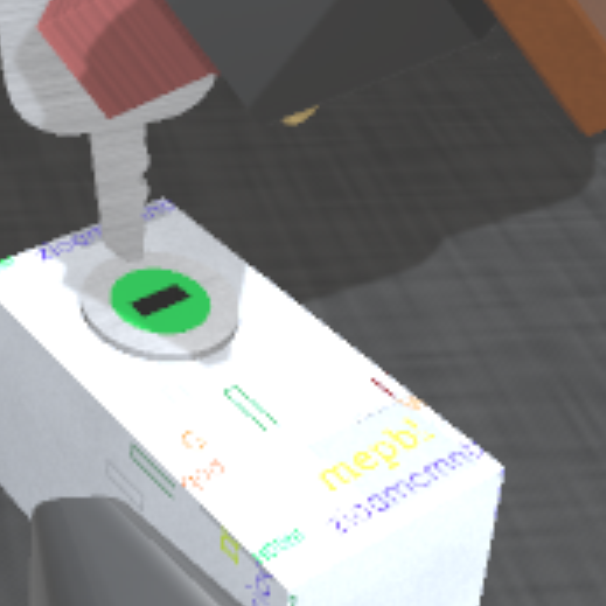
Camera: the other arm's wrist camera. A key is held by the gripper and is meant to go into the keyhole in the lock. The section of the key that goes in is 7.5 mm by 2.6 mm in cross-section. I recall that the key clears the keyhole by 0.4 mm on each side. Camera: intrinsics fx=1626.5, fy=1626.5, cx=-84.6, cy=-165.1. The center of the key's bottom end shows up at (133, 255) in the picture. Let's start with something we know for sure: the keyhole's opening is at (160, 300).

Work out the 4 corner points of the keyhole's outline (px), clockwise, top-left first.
(128, 303), (175, 283), (191, 297), (143, 317)
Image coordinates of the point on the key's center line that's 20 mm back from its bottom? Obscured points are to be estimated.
(118, 126)
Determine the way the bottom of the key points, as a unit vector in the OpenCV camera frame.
[0.15, 0.92, 0.36]
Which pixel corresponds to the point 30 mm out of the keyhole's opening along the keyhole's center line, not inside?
(174, 108)
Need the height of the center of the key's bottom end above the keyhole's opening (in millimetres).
6.2 mm
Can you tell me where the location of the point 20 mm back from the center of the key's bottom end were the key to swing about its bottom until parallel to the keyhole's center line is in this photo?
(142, 127)
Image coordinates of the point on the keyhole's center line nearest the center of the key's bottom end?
(163, 262)
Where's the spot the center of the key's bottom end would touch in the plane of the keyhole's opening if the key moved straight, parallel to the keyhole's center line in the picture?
(131, 292)
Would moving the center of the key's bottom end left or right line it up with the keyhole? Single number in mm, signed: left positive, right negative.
-3.9
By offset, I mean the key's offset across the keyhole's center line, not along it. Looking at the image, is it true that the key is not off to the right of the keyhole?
Yes
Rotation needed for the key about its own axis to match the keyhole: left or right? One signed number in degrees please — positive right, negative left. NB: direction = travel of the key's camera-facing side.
+27
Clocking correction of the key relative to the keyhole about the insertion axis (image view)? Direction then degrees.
CCW 27 deg
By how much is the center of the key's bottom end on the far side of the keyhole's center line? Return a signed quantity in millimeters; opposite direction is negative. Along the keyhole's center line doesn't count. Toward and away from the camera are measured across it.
+0.9
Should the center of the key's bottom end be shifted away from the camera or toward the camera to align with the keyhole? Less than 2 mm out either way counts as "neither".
neither
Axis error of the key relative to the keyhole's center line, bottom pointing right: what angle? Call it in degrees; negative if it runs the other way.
+9
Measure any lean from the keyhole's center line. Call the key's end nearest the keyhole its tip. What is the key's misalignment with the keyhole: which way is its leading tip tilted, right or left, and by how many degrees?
Right, 9 degrees
